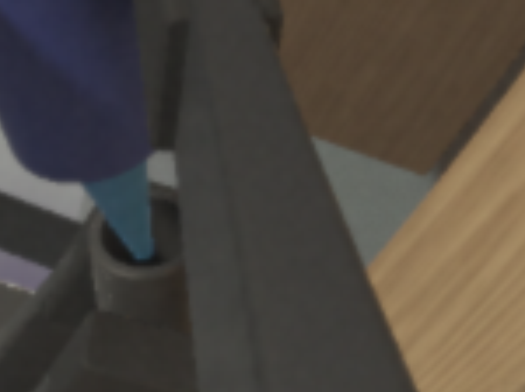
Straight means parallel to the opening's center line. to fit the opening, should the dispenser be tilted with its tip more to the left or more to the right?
left
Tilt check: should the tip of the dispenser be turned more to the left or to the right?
left
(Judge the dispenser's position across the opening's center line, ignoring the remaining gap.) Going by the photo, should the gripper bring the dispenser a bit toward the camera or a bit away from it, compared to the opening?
A bit away from the camera, 5.2 mm.
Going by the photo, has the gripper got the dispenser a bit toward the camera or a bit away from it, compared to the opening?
A bit toward the camera, 5.2 mm.
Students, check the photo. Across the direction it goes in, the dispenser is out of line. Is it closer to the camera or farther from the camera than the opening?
Closer
